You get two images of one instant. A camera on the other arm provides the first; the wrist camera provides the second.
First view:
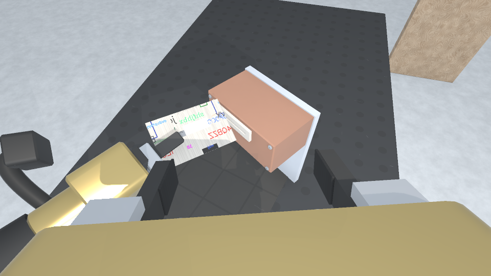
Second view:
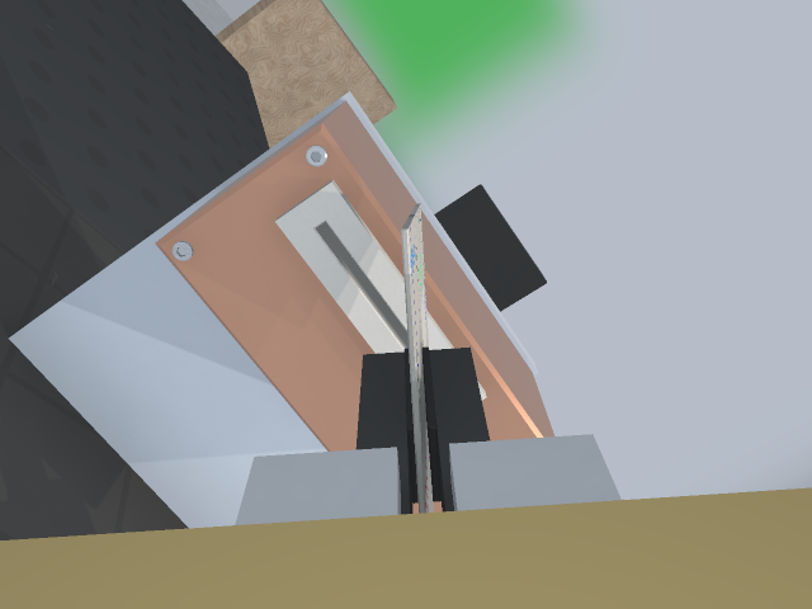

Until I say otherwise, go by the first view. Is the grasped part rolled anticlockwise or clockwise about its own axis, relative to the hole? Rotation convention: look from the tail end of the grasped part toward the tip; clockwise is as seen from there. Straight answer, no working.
Clockwise

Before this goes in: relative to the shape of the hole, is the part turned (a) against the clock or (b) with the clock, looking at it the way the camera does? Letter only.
b

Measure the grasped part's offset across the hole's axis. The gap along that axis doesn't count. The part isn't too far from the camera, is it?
No, it isn't.

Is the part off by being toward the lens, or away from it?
Toward the lens, 10 mm.

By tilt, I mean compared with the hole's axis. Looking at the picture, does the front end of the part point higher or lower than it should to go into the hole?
lower

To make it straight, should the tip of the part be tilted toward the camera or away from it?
The tip should be tilted 2° away from the camera.
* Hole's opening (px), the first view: [229, 120]
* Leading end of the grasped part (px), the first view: [226, 119]
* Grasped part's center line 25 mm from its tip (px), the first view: [207, 126]
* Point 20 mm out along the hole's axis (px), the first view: [216, 128]
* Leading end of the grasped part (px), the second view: [425, 313]
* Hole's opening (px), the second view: [385, 313]
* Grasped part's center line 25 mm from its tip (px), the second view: [423, 335]
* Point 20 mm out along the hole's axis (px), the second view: [382, 345]
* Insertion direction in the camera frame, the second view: [0.01, -0.35, 0.94]
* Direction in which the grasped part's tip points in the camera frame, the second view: [0.04, -0.18, 0.98]
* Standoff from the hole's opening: 7 mm
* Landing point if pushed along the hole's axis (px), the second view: [424, 303]
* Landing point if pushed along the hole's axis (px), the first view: [231, 116]

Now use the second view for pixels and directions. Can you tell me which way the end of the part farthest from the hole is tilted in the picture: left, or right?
Left

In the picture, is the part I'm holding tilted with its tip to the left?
No
